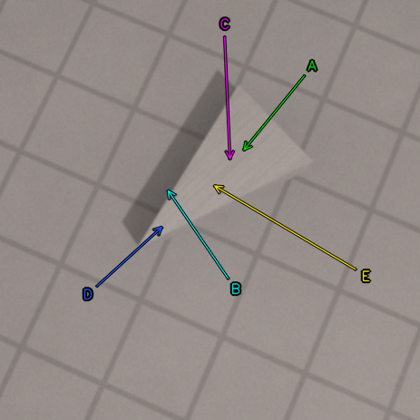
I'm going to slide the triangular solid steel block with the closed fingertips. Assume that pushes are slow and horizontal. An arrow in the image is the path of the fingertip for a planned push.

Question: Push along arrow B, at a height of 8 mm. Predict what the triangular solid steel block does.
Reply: It slides, and turns clockwise by about 35° (seen from above).
